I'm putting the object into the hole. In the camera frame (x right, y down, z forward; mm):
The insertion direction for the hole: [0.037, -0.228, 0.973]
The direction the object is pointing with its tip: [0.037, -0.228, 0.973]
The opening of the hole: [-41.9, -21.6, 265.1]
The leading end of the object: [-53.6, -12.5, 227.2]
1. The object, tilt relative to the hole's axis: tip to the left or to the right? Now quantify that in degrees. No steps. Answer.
0.0°

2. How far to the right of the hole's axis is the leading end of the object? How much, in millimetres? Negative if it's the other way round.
-10.4

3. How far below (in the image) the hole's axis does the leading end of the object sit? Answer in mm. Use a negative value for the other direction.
0.3

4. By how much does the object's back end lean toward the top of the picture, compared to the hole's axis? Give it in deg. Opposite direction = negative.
0.0
